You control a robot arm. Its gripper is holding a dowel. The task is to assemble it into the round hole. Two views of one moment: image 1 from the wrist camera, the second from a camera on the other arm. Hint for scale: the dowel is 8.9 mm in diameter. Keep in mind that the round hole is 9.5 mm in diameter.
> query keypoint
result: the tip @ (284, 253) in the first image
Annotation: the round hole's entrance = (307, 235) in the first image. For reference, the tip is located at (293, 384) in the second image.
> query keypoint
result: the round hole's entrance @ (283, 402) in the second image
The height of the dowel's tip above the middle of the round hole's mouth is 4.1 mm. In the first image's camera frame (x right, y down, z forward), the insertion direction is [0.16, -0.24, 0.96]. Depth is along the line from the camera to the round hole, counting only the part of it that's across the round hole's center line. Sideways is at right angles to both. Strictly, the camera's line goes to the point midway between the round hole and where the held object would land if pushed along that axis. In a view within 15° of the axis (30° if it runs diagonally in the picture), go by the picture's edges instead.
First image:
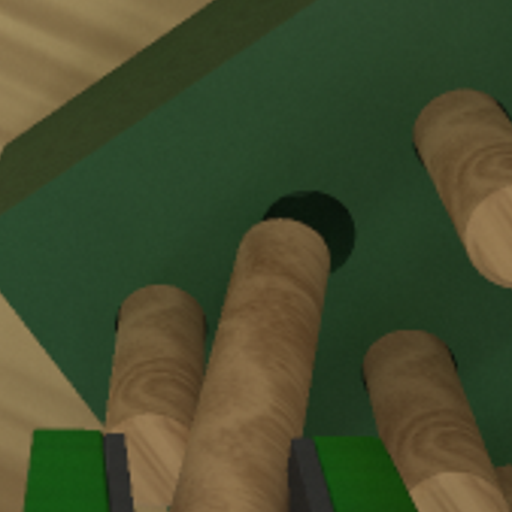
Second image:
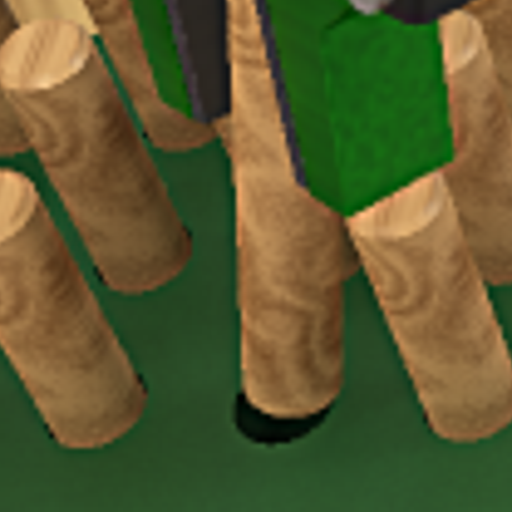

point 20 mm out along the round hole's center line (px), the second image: (220, 270)
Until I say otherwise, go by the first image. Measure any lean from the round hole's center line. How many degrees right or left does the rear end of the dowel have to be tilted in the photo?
11° right.
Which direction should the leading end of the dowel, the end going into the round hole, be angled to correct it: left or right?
left
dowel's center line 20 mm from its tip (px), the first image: (259, 372)
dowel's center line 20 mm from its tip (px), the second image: (290, 239)
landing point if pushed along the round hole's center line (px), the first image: (282, 239)
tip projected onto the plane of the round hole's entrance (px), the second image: (305, 410)
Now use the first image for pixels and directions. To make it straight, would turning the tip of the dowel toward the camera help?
No
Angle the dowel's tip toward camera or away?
away
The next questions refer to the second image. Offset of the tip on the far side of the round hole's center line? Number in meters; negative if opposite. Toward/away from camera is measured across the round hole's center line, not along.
-0.0020
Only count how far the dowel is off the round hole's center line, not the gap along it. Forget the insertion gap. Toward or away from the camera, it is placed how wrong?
Too much toward the camera
